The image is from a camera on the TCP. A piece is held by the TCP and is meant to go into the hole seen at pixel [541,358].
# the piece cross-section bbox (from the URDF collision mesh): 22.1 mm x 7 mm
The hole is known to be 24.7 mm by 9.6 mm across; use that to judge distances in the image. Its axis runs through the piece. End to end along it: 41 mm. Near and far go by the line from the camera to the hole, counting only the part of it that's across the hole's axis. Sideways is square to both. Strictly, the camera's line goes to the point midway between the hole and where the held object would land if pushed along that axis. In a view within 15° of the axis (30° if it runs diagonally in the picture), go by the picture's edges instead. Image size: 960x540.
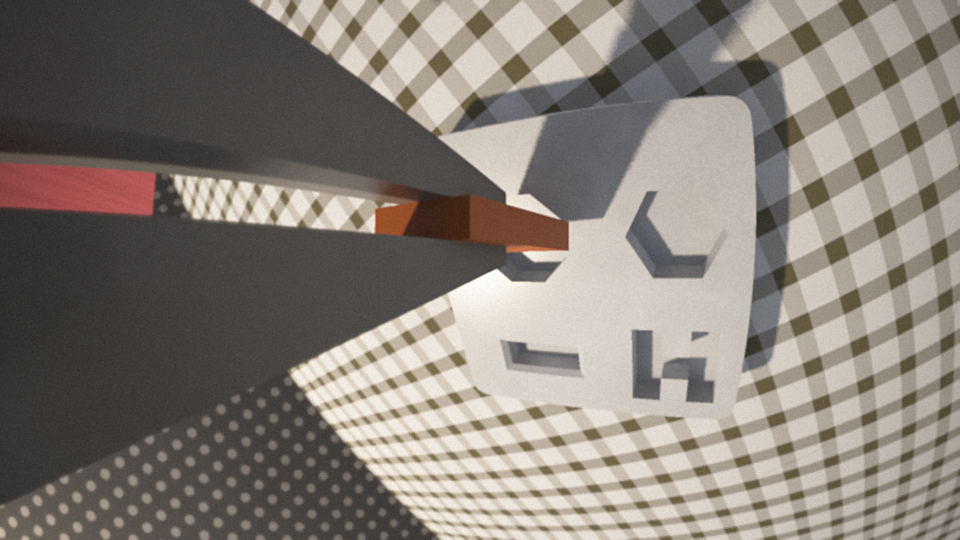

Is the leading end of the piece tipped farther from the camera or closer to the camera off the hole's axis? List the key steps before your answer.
Leading end at (528, 238)
30 mm back along its center line: (456, 227)
If it were straight, that would be at (472, 293)
The difference has a component of 36.1 px closer to the camera
At about 4.19 px/mm, that's 36.1 / 4.19 = 8.6 mm
Its tail end leans asin(8.6 / 30) = 17° that way, so its leading end points farther from the camera
So: Farther
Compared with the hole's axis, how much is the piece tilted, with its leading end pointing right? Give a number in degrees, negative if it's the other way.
+18
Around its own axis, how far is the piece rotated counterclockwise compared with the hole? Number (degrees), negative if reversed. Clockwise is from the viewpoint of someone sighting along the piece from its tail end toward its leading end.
+1
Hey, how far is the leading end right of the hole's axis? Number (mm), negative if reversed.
-22.9
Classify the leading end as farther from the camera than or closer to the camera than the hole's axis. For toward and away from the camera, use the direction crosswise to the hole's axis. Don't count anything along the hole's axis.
Closer
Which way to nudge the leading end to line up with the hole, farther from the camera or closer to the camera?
Farther
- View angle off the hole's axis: 43°
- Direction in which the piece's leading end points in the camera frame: [0.57, 0.00, 0.82]
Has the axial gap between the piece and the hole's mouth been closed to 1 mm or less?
No
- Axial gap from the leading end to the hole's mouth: 8.3 mm
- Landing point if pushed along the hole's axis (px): (539, 227)
